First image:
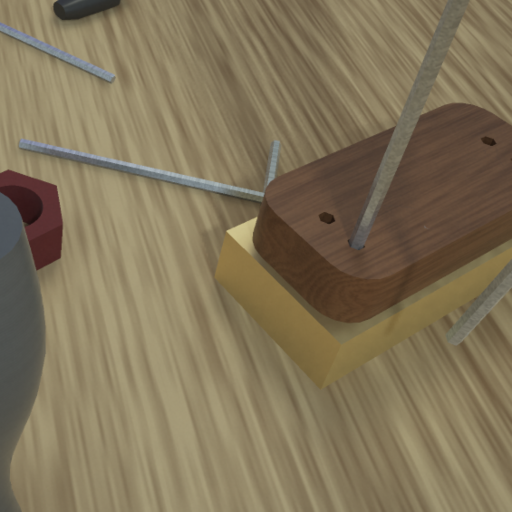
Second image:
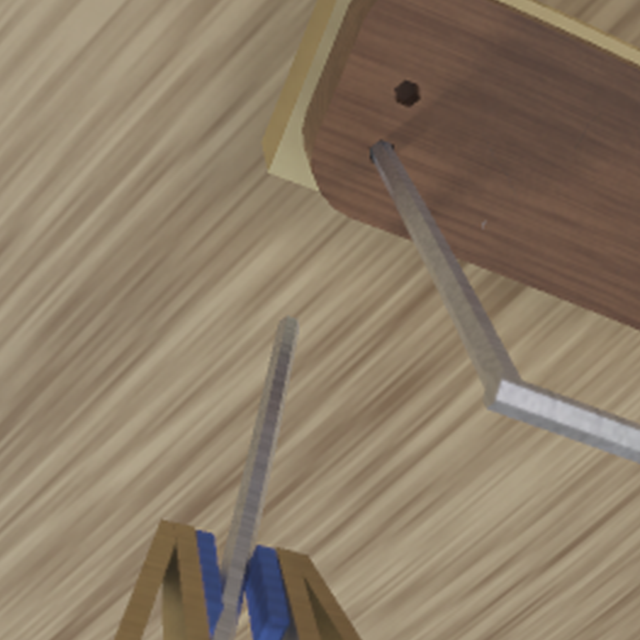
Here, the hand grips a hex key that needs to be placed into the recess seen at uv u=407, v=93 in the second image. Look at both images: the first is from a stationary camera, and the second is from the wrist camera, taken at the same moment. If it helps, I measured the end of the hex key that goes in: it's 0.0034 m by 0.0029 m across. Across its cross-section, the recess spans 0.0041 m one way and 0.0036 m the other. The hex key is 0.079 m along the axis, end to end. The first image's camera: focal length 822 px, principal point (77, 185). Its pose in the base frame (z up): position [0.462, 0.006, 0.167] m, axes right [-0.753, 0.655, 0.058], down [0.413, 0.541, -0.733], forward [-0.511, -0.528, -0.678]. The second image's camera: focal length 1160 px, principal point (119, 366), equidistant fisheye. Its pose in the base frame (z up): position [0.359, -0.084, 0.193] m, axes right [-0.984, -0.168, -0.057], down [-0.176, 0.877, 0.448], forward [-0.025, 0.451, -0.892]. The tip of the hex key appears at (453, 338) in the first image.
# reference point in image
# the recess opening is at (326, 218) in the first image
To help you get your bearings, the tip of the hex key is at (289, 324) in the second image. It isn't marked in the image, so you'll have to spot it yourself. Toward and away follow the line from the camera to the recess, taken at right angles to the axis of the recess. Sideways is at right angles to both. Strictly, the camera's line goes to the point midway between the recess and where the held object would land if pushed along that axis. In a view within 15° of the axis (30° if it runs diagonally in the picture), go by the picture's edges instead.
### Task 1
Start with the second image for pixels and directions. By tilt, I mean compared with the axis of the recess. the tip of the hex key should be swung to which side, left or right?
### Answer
left
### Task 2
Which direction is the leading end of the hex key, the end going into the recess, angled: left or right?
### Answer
right
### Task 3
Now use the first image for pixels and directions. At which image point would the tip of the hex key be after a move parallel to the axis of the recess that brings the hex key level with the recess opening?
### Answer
(452, 339)
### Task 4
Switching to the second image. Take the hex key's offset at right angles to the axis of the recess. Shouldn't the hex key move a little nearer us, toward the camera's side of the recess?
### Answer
Yes
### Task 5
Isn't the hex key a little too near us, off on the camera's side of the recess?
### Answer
No
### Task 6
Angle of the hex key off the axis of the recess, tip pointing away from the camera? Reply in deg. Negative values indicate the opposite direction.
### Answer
-1.1
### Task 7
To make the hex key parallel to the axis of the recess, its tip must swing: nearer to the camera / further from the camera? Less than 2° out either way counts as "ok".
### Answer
ok
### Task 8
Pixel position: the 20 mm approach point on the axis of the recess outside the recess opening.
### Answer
(435, 130)
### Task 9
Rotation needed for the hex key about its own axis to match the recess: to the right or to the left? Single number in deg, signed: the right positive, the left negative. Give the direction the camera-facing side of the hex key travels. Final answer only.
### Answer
2.1
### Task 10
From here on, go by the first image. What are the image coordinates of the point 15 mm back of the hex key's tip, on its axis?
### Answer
(483, 304)
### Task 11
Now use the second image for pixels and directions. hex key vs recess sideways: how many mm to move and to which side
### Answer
28.2 mm, right
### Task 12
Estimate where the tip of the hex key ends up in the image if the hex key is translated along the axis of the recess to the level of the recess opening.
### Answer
(289, 323)
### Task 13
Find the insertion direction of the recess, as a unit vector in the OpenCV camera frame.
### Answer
[0.06, -0.45, 0.89]
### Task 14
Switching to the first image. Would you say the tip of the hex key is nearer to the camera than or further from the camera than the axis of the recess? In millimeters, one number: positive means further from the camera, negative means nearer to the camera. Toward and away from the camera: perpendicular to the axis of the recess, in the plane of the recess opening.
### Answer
-19.2
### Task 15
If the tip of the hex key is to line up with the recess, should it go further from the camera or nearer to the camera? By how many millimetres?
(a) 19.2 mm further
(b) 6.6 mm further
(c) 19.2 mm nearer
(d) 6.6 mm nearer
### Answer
a
